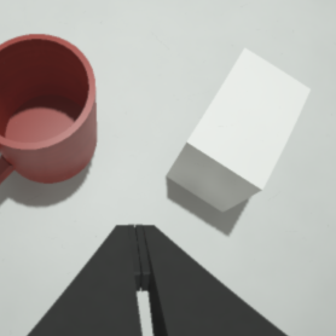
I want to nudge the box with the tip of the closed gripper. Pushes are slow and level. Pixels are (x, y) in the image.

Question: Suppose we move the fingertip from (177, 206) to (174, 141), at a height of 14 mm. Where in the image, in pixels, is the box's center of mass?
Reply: (234, 136)

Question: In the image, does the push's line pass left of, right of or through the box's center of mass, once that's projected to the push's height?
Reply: Left of it

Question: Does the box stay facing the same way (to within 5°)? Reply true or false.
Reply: false
